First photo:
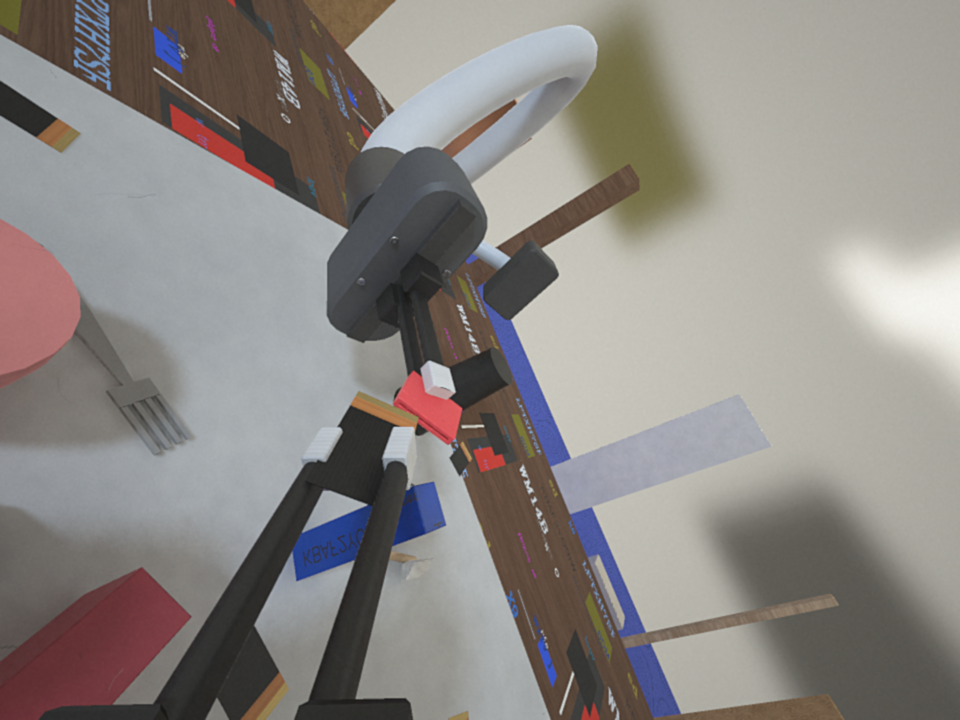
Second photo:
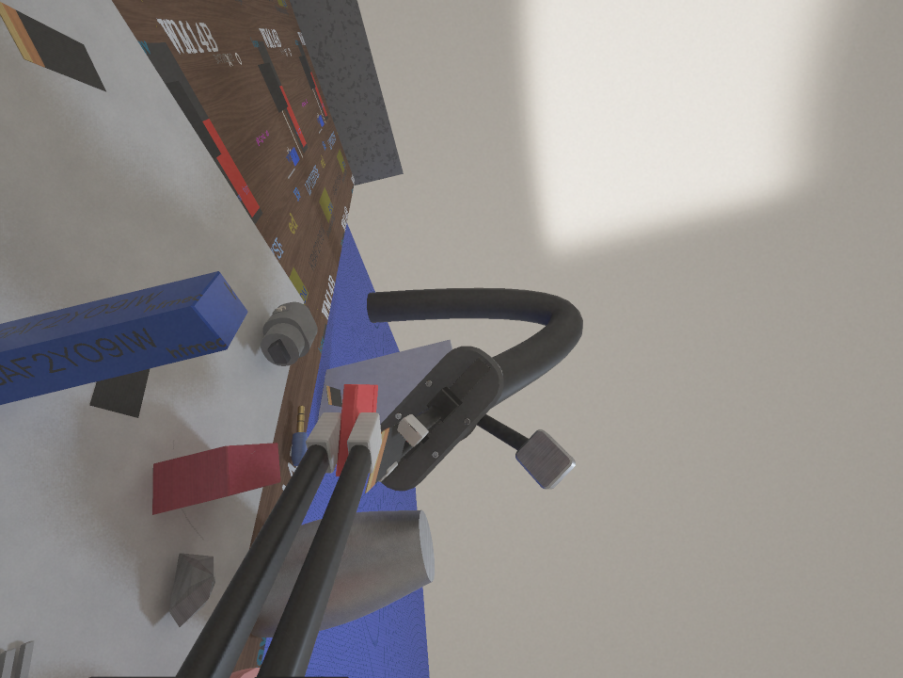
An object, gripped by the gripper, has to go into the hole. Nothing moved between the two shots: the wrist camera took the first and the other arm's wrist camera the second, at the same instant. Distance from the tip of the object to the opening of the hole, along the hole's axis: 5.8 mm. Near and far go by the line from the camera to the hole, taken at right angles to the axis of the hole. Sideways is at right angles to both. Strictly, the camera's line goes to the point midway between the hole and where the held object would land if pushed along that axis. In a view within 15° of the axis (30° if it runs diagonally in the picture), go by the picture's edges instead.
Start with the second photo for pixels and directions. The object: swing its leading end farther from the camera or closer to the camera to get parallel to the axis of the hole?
Closer

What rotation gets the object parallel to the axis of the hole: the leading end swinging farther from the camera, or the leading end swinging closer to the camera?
Closer

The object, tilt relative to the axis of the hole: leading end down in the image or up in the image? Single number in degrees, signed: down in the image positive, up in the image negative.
1

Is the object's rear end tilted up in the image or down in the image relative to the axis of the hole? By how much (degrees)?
1° up

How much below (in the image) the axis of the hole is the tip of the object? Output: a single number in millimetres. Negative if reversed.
15

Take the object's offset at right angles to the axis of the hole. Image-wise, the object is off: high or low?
Low

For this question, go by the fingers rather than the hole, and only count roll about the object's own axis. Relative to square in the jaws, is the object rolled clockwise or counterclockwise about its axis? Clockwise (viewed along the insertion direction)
Clockwise

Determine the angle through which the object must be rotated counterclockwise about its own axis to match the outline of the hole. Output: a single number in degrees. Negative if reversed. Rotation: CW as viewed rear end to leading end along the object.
-12

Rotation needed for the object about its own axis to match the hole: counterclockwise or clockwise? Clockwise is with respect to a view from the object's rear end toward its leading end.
Clockwise
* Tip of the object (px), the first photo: (388, 404)
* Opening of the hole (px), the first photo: (424, 422)
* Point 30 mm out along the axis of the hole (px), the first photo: (404, 473)
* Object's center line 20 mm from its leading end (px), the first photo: (375, 436)
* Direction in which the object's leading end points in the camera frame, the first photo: [-0.02, -0.41, 0.91]
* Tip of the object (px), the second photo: (373, 462)
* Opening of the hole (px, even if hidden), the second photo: (369, 422)
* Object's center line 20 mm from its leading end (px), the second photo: (389, 450)
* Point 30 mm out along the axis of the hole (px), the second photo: (389, 415)
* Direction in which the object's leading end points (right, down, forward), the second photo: [-0.13, -0.09, -0.99]
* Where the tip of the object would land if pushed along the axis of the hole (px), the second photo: (368, 466)
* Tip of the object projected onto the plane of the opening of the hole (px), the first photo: (393, 396)

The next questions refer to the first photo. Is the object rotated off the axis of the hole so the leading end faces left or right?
Left
